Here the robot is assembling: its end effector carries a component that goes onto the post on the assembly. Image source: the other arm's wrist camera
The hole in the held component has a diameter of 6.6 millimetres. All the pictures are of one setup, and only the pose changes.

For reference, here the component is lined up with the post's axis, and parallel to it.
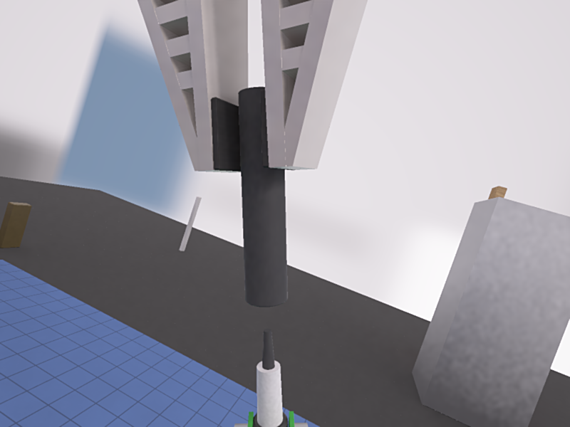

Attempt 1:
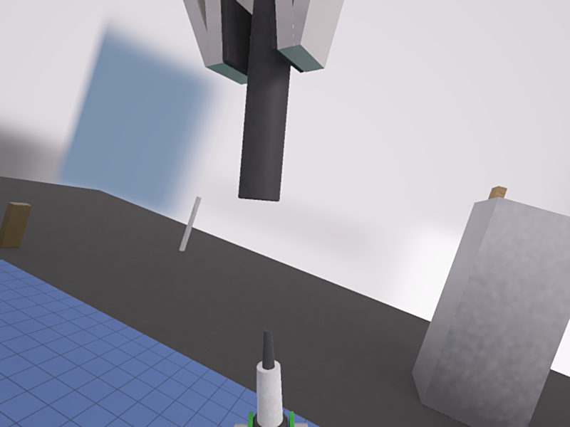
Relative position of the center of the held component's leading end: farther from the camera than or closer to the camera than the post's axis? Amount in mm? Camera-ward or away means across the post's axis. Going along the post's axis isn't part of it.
3.2 mm farther
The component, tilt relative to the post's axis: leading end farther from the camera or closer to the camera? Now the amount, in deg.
3 degrees closer
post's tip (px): (267,330)
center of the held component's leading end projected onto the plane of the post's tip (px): (262,324)

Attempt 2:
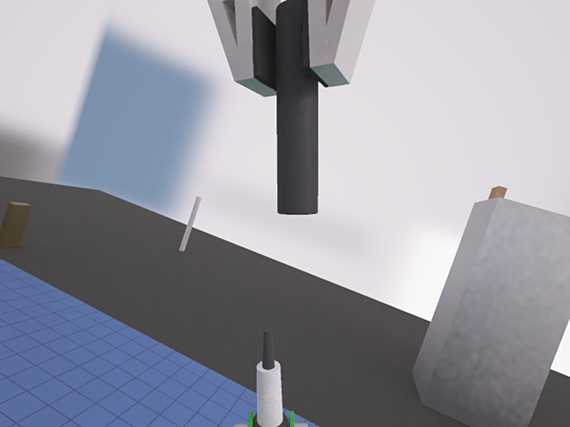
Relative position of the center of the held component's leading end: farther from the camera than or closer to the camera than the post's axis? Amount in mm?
4.3 mm farther
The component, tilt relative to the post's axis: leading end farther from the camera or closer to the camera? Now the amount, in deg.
0 degrees
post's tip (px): (267,330)
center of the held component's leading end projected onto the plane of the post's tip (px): (299,321)

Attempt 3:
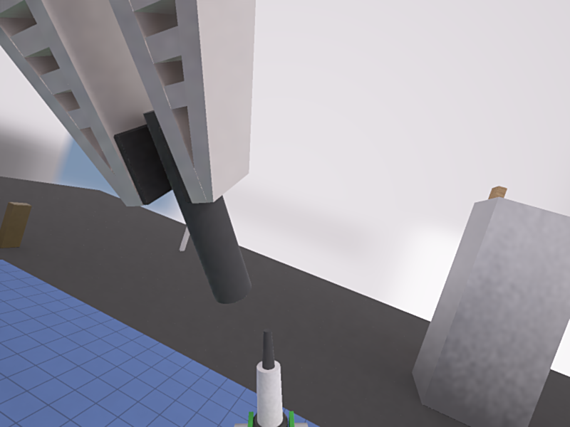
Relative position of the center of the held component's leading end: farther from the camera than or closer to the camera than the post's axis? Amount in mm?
8.9 mm farther
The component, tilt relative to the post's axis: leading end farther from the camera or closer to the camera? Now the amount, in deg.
18 degrees farther
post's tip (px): (267,330)
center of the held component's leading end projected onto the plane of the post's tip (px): (234,316)

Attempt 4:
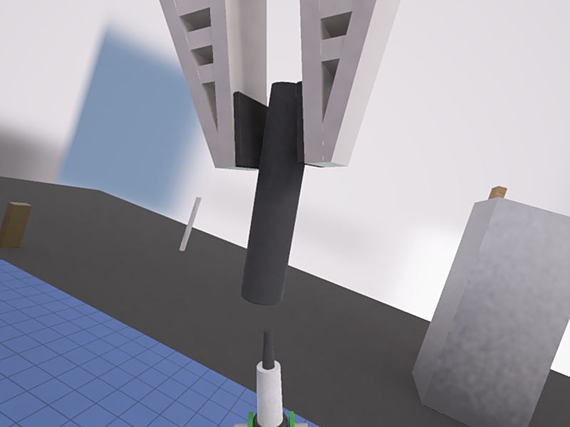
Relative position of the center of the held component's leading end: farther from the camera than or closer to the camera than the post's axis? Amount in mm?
0.0 mm
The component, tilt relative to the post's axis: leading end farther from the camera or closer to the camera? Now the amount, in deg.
4 degrees farther
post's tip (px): (267,330)
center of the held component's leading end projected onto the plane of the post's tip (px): (262,330)

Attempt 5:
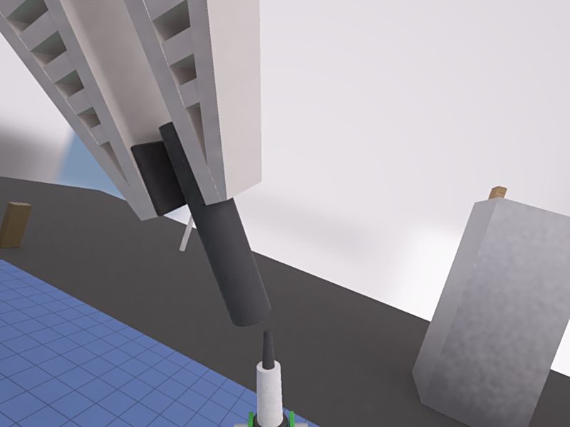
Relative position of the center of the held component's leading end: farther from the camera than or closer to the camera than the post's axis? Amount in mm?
2.2 mm farther
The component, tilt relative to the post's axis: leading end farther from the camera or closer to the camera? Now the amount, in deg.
6 degrees farther
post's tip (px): (267,330)
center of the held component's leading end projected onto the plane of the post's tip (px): (252,326)

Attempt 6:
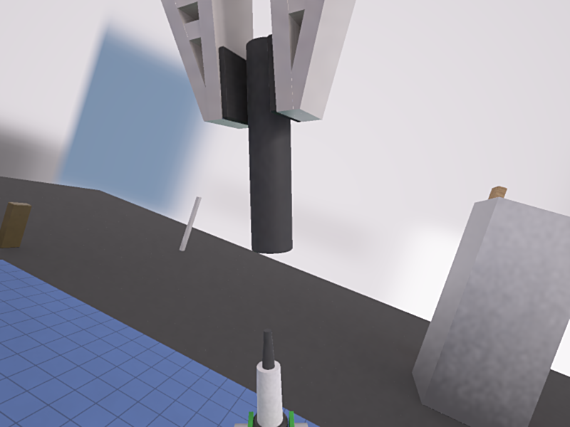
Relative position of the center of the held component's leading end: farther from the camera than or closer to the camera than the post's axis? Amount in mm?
3.0 mm farther
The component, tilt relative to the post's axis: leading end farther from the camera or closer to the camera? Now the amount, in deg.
0 degrees
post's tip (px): (267,330)
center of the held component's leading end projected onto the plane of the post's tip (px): (274,324)

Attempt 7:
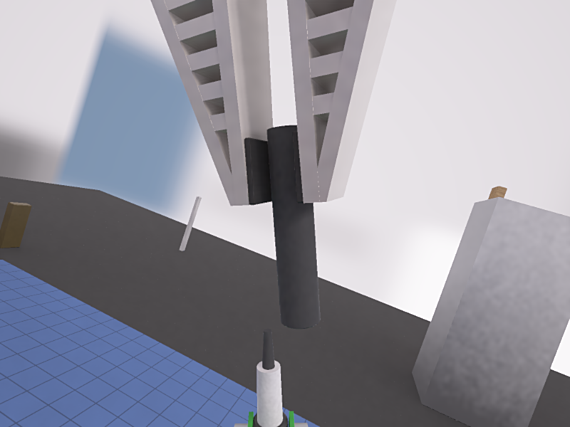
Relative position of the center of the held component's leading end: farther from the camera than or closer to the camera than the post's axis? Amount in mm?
4.2 mm farther
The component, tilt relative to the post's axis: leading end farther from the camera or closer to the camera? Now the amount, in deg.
1 degree farther
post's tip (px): (267,330)
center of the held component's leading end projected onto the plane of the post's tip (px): (300,321)
